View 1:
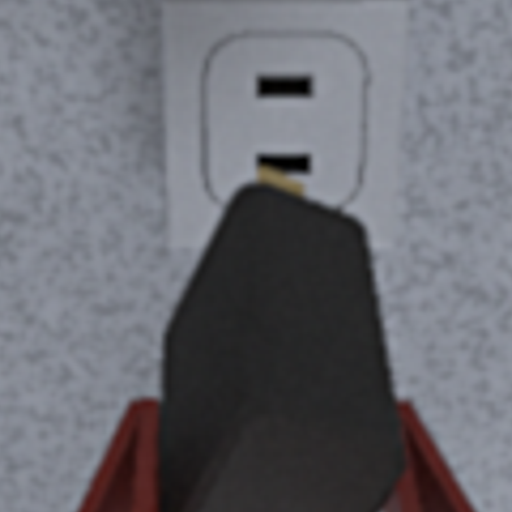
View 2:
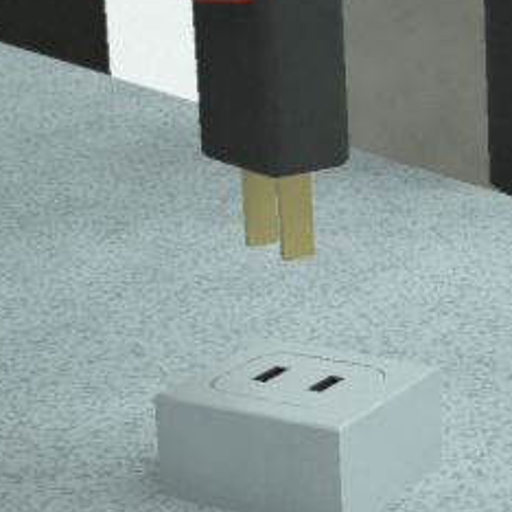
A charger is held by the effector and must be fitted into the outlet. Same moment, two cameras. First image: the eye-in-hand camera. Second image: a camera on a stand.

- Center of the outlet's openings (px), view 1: (284, 125)
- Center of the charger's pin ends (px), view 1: (259, 216)
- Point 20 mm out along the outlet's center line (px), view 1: (290, 189)
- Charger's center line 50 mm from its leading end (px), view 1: (271, 447)
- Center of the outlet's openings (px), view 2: (297, 378)
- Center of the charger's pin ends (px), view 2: (279, 251)
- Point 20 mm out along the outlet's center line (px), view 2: (292, 277)
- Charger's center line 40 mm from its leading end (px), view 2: (267, 35)
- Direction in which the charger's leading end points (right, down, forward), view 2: [0.03, 0.98, 0.22]
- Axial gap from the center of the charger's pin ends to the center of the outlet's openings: 2.63 cm
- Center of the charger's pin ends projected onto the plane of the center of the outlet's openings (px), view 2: (287, 386)
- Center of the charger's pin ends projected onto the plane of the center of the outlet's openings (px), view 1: (254, 129)
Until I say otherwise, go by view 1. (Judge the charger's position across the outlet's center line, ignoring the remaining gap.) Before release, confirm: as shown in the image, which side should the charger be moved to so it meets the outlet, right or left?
Right
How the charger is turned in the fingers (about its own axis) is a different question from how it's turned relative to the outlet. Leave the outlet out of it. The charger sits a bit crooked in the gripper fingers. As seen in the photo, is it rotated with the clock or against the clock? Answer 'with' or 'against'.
with
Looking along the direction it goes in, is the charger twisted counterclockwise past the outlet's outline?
No.
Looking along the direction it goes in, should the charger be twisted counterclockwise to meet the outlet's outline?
Yes.
